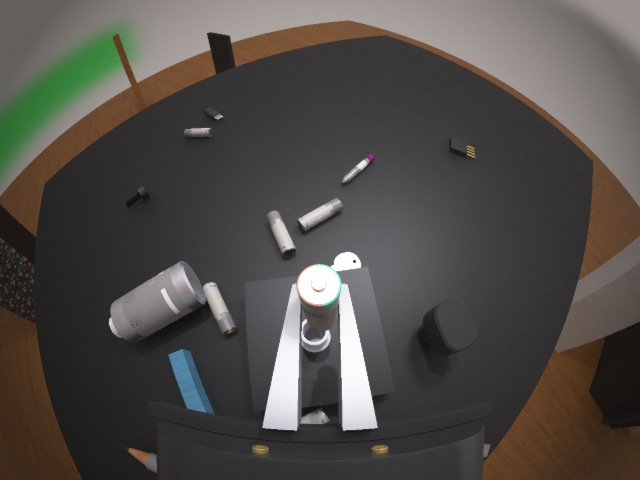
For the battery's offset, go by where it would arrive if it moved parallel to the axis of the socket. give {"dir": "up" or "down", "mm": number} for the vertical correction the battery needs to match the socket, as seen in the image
{"dir": "up", "mm": 2}
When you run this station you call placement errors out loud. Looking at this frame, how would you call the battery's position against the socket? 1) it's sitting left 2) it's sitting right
2
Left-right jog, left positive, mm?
4 mm
